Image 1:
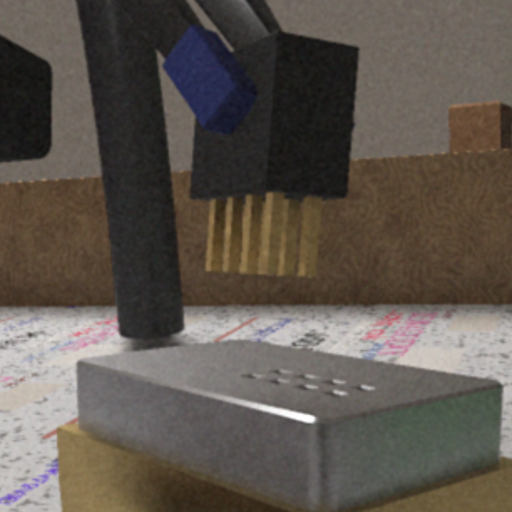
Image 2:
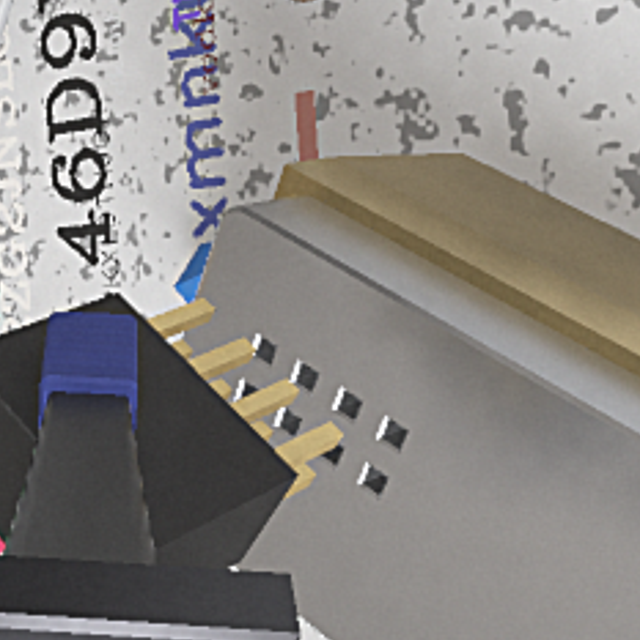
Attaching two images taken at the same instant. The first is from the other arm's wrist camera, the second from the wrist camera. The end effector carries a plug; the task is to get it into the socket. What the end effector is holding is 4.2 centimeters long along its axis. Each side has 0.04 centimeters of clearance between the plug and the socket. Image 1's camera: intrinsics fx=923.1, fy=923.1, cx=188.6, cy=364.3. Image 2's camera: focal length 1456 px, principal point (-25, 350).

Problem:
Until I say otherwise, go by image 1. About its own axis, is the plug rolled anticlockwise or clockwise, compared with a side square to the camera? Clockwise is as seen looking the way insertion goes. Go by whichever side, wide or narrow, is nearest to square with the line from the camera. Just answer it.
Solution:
anticlockwise
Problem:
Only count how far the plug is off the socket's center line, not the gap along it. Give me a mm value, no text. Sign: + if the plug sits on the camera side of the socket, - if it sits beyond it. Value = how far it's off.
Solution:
6
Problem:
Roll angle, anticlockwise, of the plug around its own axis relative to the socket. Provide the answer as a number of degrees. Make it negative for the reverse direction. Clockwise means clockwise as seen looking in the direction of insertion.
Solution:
-14
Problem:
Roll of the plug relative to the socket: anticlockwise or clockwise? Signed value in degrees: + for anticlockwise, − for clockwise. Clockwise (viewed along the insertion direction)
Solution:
-14
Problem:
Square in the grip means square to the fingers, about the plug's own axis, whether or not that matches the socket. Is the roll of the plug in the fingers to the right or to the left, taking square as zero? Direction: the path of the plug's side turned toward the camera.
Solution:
left
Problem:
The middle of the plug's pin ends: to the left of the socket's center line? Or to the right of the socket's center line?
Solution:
left
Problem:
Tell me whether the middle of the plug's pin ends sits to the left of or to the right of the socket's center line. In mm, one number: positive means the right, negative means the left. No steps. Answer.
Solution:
-10
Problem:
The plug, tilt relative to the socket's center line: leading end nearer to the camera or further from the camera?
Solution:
nearer
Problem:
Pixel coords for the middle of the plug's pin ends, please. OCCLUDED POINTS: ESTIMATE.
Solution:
(257, 273)
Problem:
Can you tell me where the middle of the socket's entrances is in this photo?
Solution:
(305, 381)
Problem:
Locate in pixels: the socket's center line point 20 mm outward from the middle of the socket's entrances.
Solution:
(306, 284)
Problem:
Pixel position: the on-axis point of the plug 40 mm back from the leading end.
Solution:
(273, 66)
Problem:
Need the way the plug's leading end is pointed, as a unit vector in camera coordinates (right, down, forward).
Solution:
[-0.07, 0.99, 0.09]
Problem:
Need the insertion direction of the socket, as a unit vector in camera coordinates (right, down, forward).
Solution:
[0.01, 0.99, 0.17]
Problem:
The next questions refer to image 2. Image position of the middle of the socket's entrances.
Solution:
(316, 414)
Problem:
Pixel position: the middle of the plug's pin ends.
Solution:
(255, 390)
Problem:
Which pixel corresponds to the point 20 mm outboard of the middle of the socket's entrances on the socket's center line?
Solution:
(229, 443)
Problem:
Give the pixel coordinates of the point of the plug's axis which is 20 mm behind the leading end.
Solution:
(151, 437)
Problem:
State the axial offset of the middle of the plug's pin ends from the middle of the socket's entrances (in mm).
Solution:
23 mm
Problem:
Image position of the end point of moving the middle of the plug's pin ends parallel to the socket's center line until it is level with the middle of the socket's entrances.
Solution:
(355, 360)
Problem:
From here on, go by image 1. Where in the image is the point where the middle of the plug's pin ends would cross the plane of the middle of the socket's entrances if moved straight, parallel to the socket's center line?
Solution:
(257, 386)
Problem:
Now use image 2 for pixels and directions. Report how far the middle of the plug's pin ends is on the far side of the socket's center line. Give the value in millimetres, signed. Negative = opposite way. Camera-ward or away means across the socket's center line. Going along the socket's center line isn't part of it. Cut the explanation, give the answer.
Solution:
-10
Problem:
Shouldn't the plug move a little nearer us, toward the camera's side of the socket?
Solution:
No
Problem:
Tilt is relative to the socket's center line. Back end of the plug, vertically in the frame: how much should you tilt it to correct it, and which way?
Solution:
5°, up
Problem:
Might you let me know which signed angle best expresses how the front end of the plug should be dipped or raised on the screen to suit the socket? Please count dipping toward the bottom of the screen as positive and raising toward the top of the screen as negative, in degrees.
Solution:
+5°
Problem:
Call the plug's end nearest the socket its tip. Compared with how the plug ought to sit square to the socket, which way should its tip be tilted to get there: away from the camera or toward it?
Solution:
Away from the camera
